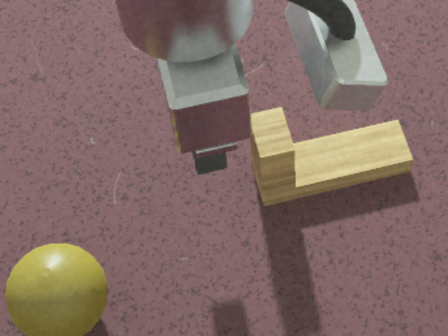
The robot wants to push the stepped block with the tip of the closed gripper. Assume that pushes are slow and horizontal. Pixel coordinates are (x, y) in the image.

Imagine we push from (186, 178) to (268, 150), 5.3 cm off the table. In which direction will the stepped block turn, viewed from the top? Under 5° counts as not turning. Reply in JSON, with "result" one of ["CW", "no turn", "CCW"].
{"result": "no turn"}
